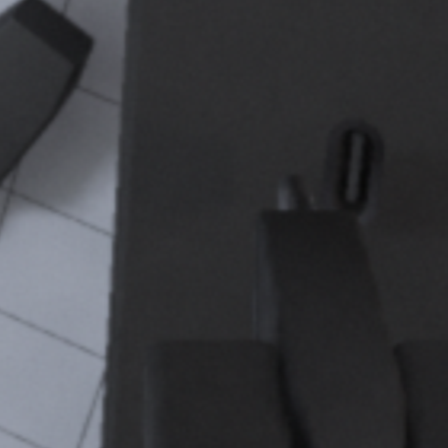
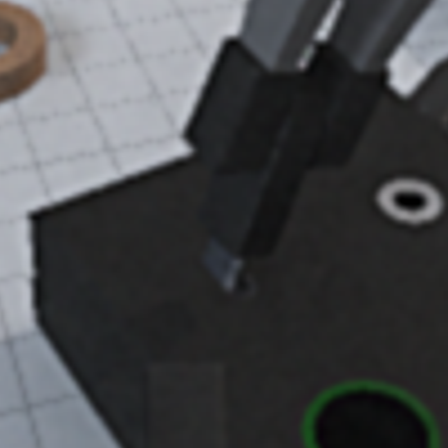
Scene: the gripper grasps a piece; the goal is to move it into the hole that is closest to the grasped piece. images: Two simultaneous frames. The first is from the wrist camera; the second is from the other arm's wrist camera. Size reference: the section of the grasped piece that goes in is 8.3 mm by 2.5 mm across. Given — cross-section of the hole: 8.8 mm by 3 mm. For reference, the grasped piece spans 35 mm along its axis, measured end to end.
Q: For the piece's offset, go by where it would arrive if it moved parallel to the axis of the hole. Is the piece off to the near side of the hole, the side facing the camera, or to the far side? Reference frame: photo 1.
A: far
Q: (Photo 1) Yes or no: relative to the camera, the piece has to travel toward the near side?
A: Yes
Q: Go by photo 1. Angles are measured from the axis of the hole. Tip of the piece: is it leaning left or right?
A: Left.
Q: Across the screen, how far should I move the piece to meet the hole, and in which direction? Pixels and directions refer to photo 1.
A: 3.2 mm to the right
